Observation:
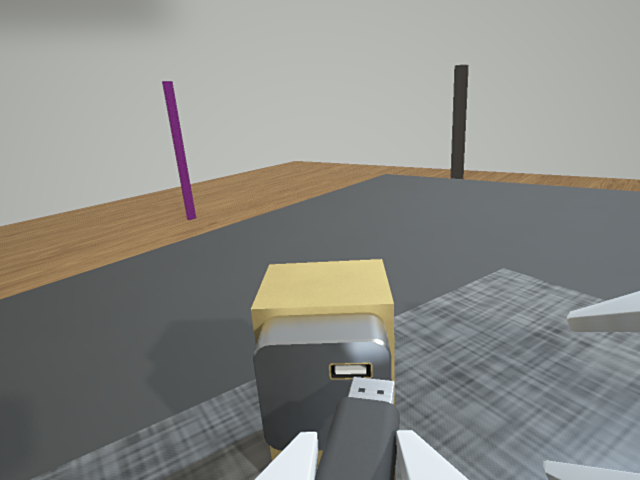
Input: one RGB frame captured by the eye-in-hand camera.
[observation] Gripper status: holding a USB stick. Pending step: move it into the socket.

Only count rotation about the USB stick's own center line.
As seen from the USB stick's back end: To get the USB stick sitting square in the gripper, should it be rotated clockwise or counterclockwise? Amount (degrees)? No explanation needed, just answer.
0.1 degrees counterclockwise

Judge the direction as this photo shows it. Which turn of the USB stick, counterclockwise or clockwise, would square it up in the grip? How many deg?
0.1 degrees counterclockwise
